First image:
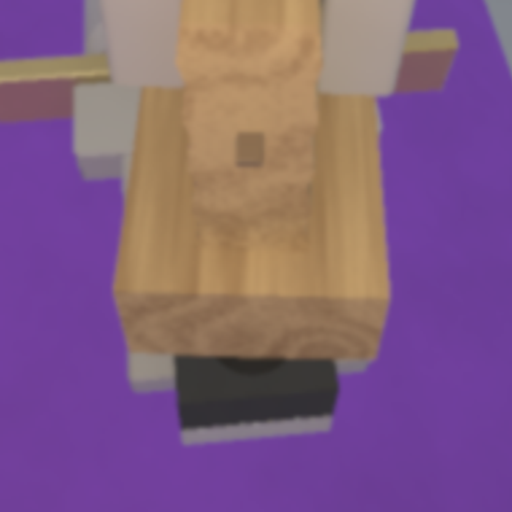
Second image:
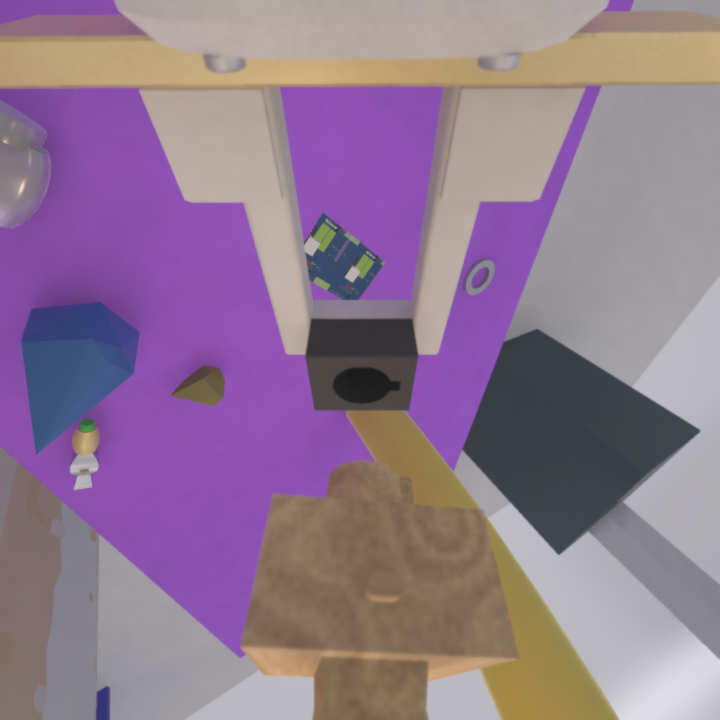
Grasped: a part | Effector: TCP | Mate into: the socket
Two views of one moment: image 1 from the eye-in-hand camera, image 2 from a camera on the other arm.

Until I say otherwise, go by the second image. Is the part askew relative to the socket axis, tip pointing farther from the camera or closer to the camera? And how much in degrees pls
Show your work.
Tip at (363, 478)
30 mm back along its center line: (361, 635)
If it were straight, that would be at (364, 636)
The difference has a component of 0.8 px closer to the camera
At about 0.57 px/mm, that's 0.8 / 0.57 = 1.4 mm
Its rear end leans asin(1.4 / 30) = 3° that way, so its tip points farther from the camera
So: Farther, 3 degrees

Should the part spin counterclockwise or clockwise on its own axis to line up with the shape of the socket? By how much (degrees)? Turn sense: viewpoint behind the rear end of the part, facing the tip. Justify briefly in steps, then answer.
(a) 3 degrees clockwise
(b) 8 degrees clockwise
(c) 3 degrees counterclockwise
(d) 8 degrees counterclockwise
Across its tip, its midline runs from (324, 474) to (401, 481)
Matched to the socket, that would run from (324, 477) to (402, 478)
So it's rolled about 8° clockwise
So: d

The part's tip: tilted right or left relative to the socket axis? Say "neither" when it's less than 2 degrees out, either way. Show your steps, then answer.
Tip at (363, 478)
30 mm back along its center line: (361, 635)
If it were straight, that would be at (364, 636)
The difference has a component of 2.8 px left
At about 5.53 px/mm, that's 2.8 / 5.53 = 0.5 mm
Its rear end leans asin(0.5 / 30) = 1° that way, so its tip points right
So: neither
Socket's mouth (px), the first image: (251, 331)
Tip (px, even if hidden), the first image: (256, 270)
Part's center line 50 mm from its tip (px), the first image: (254, 84)
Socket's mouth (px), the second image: (361, 386)
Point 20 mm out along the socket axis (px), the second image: (361, 445)
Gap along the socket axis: 28.3 mm
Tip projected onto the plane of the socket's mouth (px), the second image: (363, 387)
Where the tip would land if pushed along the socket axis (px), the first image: (254, 334)

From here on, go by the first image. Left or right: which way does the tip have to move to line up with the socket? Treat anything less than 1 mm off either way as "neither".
neither

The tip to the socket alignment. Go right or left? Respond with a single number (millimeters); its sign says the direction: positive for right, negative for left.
-0.5
